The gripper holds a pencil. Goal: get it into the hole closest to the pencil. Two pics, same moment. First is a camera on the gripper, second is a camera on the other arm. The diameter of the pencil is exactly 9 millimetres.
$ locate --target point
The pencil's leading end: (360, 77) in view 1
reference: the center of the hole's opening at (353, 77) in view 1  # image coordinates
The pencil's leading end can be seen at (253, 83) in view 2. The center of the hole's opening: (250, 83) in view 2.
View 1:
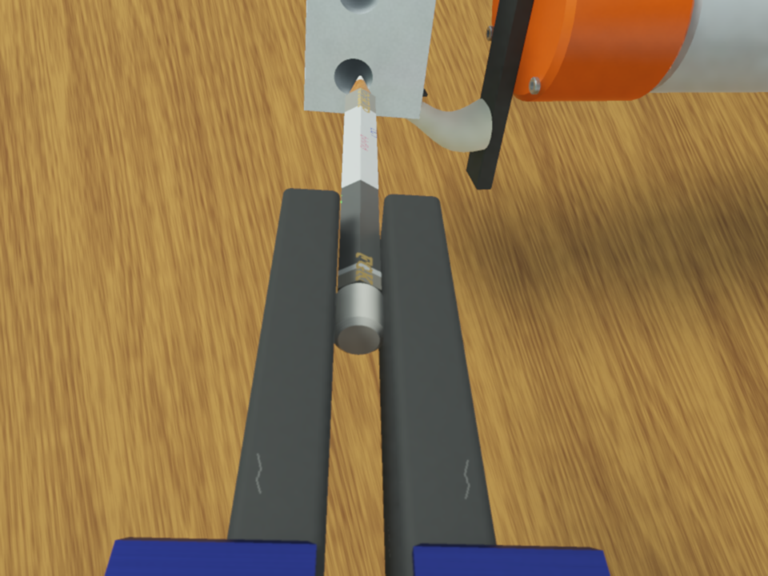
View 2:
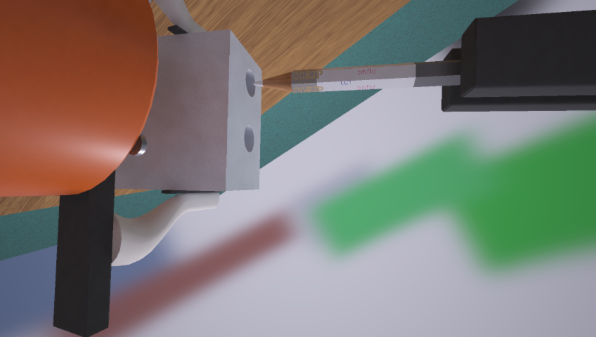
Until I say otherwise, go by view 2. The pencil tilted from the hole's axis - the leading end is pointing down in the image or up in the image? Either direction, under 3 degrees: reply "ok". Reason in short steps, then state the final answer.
Leading end at (253, 83)
50 mm back along its center line: (380, 76)
If it were straight, that would be at (380, 76)
The difference has a component of 0.0 px down in the image
At about 2.83 px/mm, that's 0.0 / 2.83 = 0.0 mm
Its tail end leans asin(0.0 / 50) = 0° that way
Answer: ok
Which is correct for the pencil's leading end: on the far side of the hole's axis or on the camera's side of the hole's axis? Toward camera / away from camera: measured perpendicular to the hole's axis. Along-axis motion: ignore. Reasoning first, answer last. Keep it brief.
View 2: leading end at (253, 83), hole at (250, 83)
View 1: leading end at (360, 77), hole at (353, 77)
Let g be the gap along the axis, d the offset away from view 2's camera, and s the offset downward in view 2
s ≈ 0.2 mm
In view 2 it looks 1.2 mm out along the axis: 0.94 g + 0.34 d = 1.2
In view 1 it looks 1.9 mm across the axis (right is positive): -0.95 d - 0.33 s = 1.9
Solving: g = 2.0 mm, d = -2.1 mm
Answer: Camera's side
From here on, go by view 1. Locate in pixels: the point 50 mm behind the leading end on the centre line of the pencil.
(359, 169)
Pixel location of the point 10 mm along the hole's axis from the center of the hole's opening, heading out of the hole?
(353, 92)
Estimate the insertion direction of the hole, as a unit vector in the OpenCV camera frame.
[-0.02, -0.65, 0.76]
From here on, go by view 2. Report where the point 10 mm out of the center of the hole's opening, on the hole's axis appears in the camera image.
(273, 82)
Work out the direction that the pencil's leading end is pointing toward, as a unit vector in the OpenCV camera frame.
[-0.98, -0.01, 0.19]
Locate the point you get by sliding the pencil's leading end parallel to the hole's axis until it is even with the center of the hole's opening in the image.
(249, 84)
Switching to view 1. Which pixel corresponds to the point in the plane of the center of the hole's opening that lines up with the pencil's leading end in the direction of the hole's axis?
(360, 74)
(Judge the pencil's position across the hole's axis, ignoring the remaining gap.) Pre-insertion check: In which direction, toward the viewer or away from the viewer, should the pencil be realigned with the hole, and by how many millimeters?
Away from the viewer, 0.9 mm
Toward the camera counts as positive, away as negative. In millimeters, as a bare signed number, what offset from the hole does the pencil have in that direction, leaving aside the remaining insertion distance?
0.9
